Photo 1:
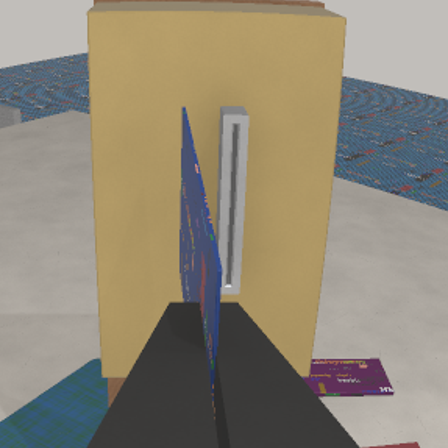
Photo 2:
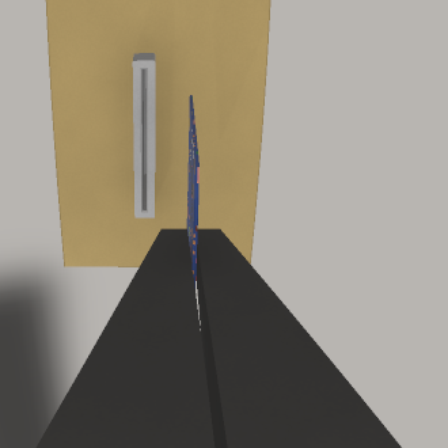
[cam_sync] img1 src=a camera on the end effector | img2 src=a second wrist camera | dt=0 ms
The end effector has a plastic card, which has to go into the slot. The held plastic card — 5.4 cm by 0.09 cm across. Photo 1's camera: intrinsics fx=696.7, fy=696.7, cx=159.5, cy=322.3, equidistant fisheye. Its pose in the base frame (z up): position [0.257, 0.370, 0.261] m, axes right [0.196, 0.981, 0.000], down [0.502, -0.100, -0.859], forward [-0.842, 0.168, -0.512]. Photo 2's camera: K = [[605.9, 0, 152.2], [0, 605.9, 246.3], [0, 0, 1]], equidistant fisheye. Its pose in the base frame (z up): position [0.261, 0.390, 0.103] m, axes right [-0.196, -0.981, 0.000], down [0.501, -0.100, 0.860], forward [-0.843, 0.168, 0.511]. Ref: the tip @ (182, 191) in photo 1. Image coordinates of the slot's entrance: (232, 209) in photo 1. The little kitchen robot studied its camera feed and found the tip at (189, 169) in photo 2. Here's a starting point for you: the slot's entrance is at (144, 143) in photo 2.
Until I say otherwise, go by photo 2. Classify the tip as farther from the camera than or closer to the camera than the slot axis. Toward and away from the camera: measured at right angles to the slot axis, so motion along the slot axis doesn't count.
Farther

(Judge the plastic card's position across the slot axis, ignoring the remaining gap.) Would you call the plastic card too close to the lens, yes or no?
No

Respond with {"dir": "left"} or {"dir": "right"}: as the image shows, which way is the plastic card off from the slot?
{"dir": "right"}

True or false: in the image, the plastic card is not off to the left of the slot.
True

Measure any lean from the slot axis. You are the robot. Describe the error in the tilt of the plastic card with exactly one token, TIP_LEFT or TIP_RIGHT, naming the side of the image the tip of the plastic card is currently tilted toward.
TIP_RIGHT

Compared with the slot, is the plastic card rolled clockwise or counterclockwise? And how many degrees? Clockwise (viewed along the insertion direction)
0°

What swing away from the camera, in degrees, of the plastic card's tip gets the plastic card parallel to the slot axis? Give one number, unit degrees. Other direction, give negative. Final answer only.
-6

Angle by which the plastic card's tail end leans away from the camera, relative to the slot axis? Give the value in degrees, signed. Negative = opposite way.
-6
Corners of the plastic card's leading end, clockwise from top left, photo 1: (182, 111), (185, 111), (181, 262), (179, 262)
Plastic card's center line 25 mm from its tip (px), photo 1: (188, 231)
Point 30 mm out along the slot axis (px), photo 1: (242, 249)
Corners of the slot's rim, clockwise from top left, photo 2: (141, 71), (146, 71), (146, 208), (142, 208)
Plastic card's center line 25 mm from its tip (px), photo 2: (190, 193)
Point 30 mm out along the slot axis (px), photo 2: (143, 177)
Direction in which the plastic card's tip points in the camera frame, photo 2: [0.04, -0.41, 0.91]
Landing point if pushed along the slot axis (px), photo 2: (188, 163)
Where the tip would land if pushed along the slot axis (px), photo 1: (181, 184)

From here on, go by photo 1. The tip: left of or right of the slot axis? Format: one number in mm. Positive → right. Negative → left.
-14.2

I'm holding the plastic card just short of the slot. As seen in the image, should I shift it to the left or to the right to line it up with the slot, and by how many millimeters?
To the right, 14.2 mm

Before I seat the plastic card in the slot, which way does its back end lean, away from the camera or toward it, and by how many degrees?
Away from the camera, by 7 degrees.
